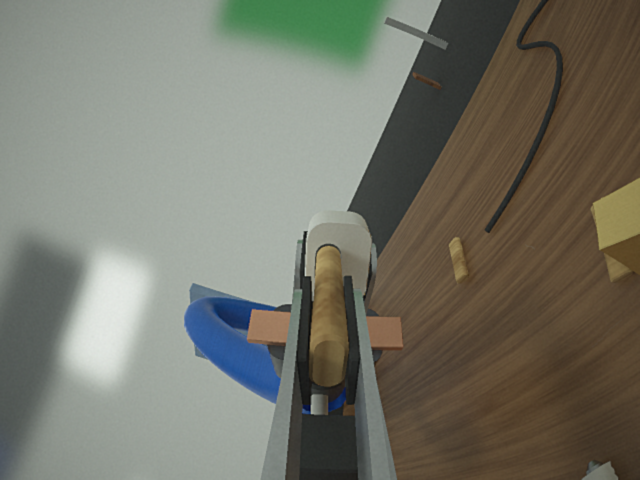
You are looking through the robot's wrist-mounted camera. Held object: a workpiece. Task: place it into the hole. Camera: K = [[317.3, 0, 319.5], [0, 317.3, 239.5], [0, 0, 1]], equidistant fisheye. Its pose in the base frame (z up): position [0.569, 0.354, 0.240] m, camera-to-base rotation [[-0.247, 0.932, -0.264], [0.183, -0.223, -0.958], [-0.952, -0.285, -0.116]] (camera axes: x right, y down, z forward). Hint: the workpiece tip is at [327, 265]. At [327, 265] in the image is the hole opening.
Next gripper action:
It's lined up and straight, so push it straight in.
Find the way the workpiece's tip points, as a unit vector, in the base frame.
[-0.58, -0.81, -0.03]
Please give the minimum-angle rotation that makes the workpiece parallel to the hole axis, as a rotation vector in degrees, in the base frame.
[0, 0, 0]
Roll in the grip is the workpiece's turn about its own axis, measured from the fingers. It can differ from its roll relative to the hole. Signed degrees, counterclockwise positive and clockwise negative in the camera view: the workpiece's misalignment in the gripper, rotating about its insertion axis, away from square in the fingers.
-4°
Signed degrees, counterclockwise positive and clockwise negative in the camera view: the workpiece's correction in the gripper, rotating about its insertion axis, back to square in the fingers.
4°
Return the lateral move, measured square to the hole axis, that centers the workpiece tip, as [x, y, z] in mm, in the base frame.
[-0.1, 0.1, 0.1]
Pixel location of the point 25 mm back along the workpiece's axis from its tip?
[328, 298]
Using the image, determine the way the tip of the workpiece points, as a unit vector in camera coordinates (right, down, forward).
[0.02, -0.35, 0.94]
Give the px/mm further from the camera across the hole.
2.3
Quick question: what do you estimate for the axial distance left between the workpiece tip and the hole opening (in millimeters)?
0.2
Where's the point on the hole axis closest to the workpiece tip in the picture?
[327, 265]
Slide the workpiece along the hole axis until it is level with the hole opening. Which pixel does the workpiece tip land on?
[327, 265]
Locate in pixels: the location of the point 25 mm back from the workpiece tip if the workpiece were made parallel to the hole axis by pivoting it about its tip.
[328, 298]
